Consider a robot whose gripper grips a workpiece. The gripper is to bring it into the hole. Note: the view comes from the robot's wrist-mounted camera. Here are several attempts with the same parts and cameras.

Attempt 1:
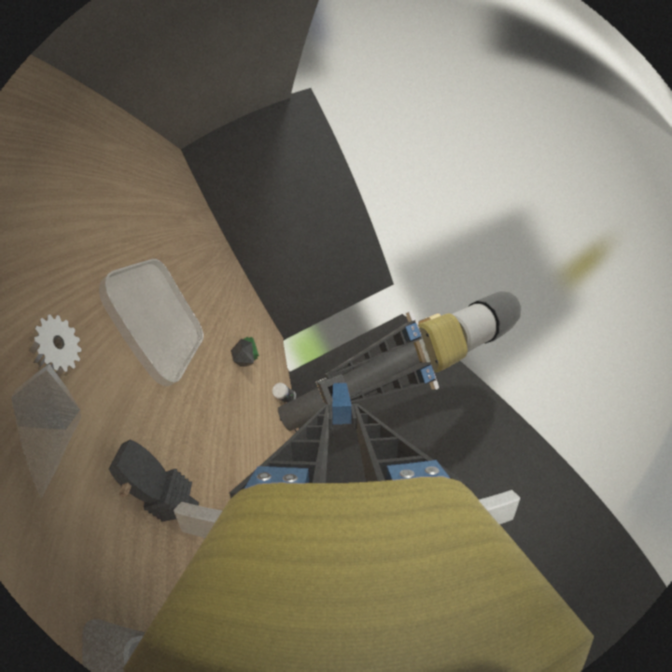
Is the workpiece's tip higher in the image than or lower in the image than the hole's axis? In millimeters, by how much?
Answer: Higher, 2 mm
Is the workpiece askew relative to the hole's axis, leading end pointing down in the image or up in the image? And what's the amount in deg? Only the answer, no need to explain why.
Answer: Up, 8°
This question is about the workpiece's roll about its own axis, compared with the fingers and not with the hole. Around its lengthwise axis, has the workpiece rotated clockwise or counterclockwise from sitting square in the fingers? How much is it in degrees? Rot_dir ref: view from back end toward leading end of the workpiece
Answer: 0°
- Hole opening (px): [335, 390]
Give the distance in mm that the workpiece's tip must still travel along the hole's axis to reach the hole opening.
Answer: Can't tell exactly from nearly end-on: about 6 to 33 mm. A side view would help.

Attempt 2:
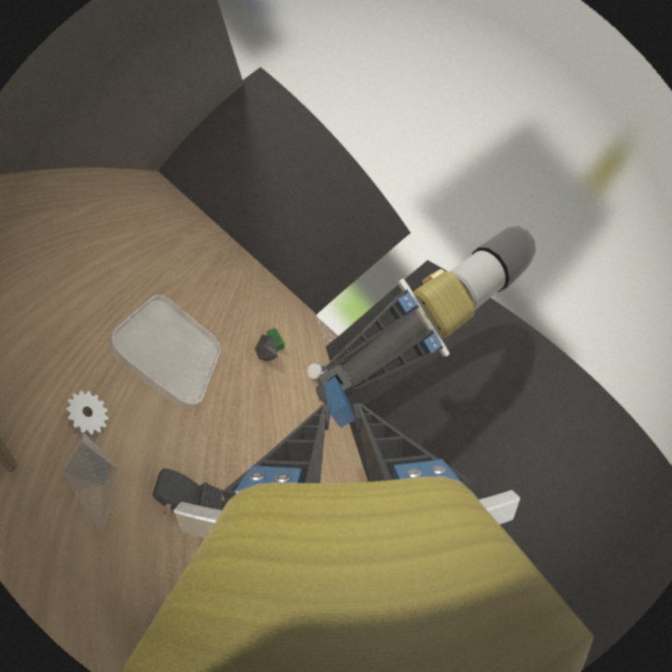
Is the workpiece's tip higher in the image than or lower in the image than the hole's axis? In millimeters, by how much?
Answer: Higher, 1 mm
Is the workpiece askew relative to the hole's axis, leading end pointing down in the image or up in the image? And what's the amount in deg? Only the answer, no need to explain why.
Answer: Up, 4°
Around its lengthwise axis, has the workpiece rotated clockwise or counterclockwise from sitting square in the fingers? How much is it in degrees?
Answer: Counterclockwise, 31°
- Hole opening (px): [335, 382]
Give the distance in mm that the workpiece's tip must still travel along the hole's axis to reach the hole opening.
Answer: Can't tell exactly from nearly end-on: about 11 to 40 mm. A side view would help.

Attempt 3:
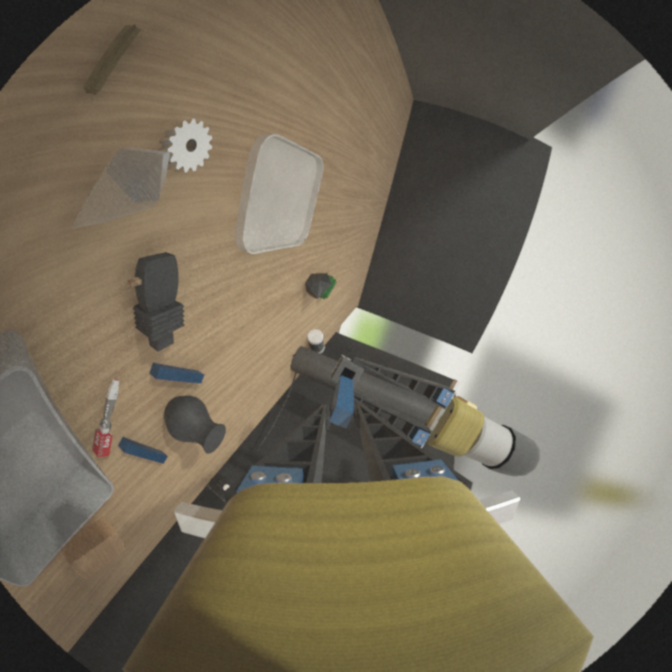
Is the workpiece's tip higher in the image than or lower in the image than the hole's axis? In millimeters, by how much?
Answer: Lower, 5 mm
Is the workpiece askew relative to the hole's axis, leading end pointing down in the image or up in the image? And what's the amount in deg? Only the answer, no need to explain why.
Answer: Up, 4°
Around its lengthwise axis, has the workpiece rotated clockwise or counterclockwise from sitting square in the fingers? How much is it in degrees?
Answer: Clockwise, 25°
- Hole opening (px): [347, 375]
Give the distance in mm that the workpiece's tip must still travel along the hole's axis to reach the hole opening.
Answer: Can't tell exactly from nearly end-on: about 6 to 33 mm. A side view would help.

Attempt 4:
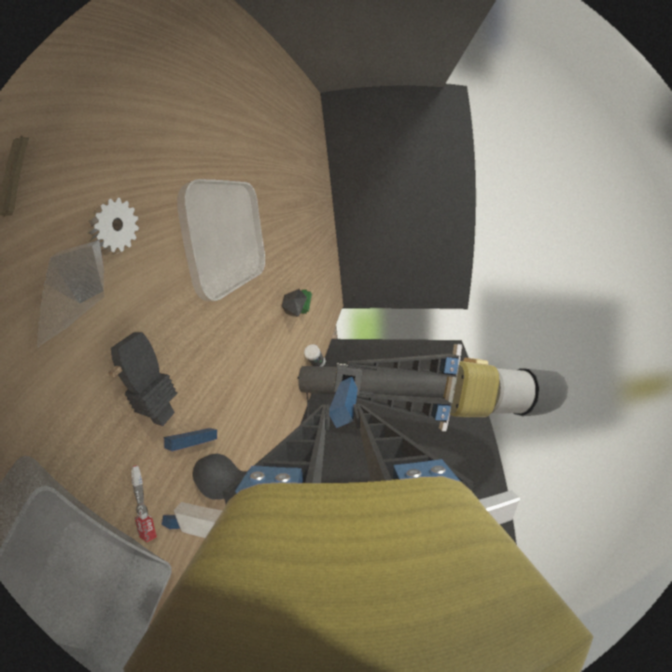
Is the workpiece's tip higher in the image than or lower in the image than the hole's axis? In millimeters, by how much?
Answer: Lower, 2 mm
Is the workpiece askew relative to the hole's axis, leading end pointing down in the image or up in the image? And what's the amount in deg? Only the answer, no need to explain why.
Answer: Up, 4°
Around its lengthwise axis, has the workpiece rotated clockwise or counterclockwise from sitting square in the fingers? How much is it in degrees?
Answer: Counterclockwise, 26°
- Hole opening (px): [348, 381]
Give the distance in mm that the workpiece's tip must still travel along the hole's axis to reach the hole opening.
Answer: Can't tell exactly from nearly end-on: about 1 to 28 mm. A side view would help.

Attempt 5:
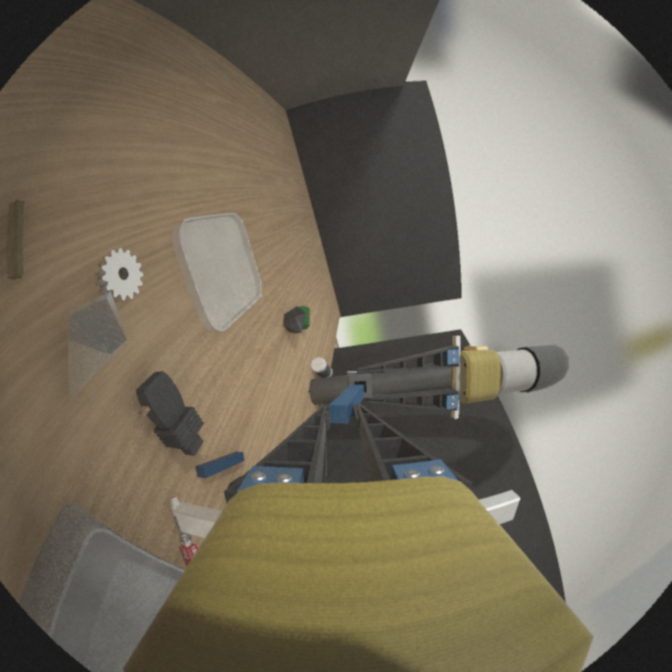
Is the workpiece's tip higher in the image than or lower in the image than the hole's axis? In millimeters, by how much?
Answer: Higher, 1 mm
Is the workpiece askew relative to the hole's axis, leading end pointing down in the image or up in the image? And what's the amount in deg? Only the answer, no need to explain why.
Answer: 0°
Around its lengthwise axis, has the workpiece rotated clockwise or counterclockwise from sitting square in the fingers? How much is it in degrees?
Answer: 0°
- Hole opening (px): [360, 387]
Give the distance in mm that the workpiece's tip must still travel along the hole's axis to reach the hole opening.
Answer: Can't tell exactly from nearly end-on: about 18 to 47 mm. A side view would help.
